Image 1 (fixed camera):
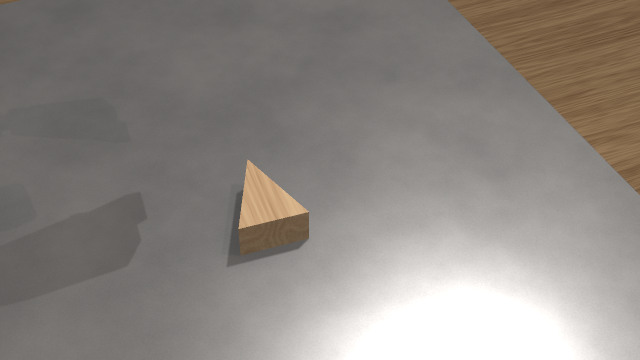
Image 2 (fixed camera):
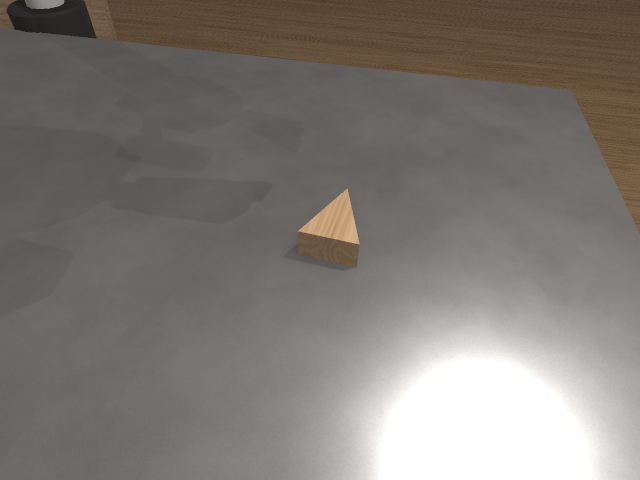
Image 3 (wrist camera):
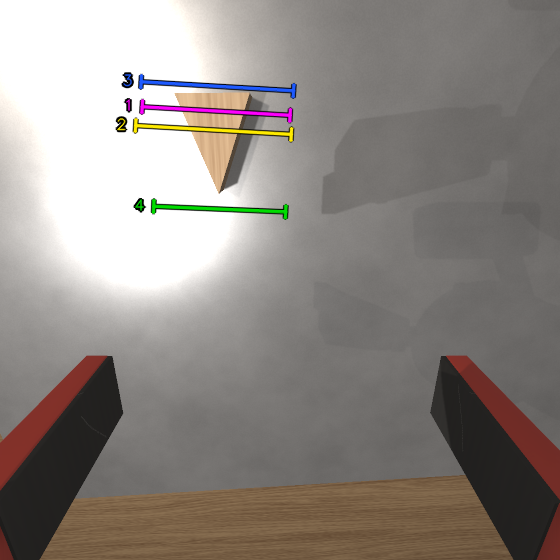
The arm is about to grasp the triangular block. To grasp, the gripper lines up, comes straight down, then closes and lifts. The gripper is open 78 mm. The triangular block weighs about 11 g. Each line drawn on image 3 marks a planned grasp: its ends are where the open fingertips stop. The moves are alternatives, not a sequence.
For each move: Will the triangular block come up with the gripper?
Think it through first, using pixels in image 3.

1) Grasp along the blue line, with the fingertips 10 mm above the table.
Open fingertips: [141, 81] and [293, 90]
Way in: clear.
The fingers overlap it by 10 mm from their tips.
Width at the pads: 36 mm
Once gripped, the pads press on it head-on.
Weight: about 11 g
Center of mass: [217, 129], 15 mm horizontally from the middle of where it's gripped
The pads can hold that.
Answer: Yes

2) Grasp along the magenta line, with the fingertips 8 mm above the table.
Open fingertips: [142, 106] and [290, 115]
Way in: clear.
The fingers overlap it by 11 mm from their tips.
Width at the pads: 36 mm
Once gripped, the pads press on it head-on.
Weight: about 11 g
Center of mass: [217, 129], 11 mm horizontally from the middle of where it's gripped
The pads can hold that.
Answer: Yes
